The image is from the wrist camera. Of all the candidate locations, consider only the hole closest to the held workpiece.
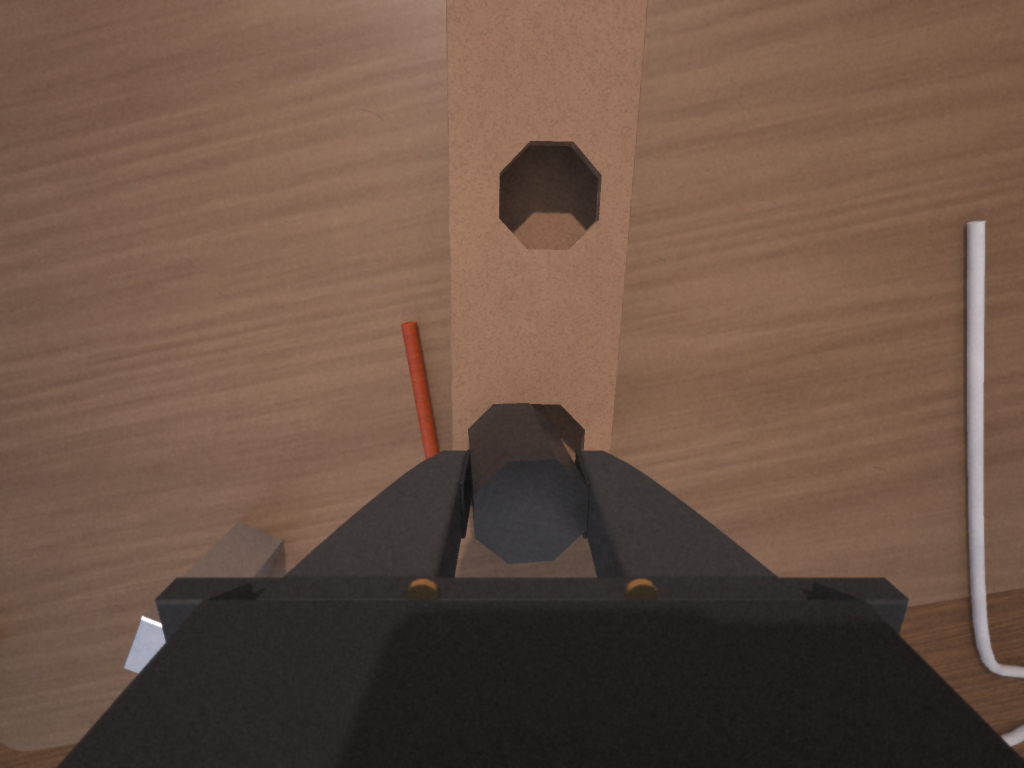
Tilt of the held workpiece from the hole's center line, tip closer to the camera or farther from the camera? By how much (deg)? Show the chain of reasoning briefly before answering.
If it were straight, the held workpiece would be seen about 23° from end-on
It's seen about 24° from end-on
Its rear end leans 24 - 23 = 1° farther from the camera, so its tip points closer to the camera
=> 1° closer

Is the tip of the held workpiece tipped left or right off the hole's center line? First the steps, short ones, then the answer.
Tip at [511, 443]
30 mm back along its center line: [524, 488]
If it were straight, that would be at [510, 488]
The difference has a component of 13.5 px right
At about 3.8 px/mm, that's 13.5 / 3.8 = 3.6 mm
Its rear end leans asin(3.6 / 30) = 7° that way, so its tip points left
=> left

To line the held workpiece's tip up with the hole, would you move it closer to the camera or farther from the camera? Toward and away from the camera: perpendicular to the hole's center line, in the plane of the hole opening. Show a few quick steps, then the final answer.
Tip at [511, 443], hole at [540, 446]
Gap along the axis ≈ 4.7 mm
Pushed straight in, it lands at [511, 438]
Its miss has a component of 9.9 px closer to the camera
Scale that way ≈ 2.78 px/mm
Offset = 9.9 / 2.78 = 3.6 mm
=> farther
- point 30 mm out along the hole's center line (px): [546, 489]
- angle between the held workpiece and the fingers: 7°
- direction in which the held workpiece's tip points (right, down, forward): [-0.12, -0.27, 0.95]
